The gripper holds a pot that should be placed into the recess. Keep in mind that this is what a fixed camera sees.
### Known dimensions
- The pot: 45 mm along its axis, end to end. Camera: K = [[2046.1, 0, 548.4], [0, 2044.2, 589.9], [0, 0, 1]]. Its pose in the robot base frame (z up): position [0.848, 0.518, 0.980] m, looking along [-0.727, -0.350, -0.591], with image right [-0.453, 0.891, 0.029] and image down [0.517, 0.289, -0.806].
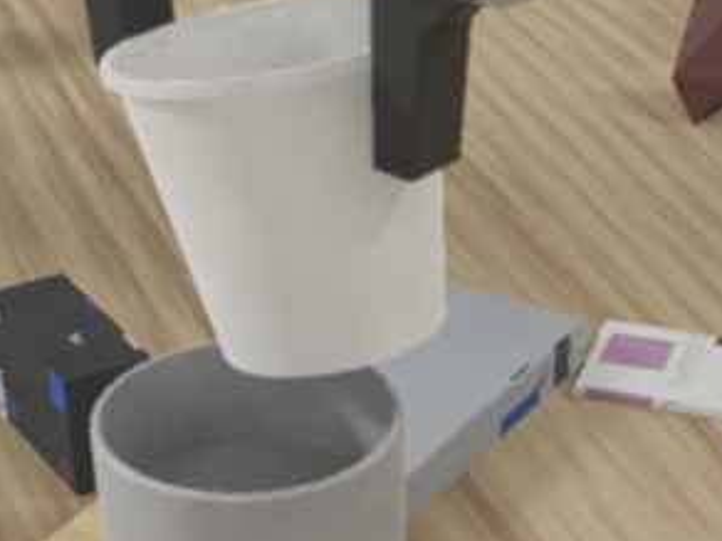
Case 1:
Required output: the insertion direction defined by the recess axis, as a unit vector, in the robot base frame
[0.00, 0.00, -1.00]
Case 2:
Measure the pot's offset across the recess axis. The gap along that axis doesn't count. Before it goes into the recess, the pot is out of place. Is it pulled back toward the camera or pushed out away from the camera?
Pushed out
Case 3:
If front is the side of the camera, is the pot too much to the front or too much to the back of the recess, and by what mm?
Too much to the back, 16 mm.
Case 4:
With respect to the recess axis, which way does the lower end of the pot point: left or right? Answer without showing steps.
Right
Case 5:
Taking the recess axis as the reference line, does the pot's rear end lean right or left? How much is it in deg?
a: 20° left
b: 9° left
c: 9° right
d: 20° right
b
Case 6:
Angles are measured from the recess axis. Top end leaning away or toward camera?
away
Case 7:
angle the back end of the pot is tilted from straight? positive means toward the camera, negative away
-9°
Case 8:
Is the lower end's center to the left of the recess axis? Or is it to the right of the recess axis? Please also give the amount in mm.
Right, 13 mm
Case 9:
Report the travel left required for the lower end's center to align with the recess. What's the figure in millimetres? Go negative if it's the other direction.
13
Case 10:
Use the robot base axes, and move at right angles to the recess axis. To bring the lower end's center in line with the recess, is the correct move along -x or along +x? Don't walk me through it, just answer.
+x
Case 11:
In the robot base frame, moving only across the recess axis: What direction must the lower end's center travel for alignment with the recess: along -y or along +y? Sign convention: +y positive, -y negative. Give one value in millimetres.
-2
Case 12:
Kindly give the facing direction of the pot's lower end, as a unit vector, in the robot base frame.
[0.05, 0.21, -0.98]
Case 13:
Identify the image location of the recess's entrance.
(248, 412)
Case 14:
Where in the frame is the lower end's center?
(334, 331)
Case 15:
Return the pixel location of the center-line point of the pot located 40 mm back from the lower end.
(280, 66)
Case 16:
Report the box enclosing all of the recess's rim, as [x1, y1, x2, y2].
[99, 341, 393, 493]
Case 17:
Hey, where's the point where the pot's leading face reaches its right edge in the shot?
(443, 312)
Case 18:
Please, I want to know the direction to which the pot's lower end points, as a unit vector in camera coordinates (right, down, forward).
[0.14, 0.87, 0.47]
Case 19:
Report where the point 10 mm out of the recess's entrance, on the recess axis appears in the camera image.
(244, 351)
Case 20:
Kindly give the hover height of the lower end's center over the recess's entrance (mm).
4 mm
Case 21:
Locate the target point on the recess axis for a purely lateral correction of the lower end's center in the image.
(246, 390)
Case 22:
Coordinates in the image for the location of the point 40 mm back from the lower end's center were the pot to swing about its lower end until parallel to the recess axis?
(325, 76)
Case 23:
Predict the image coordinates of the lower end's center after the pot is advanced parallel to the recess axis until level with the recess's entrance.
(335, 353)
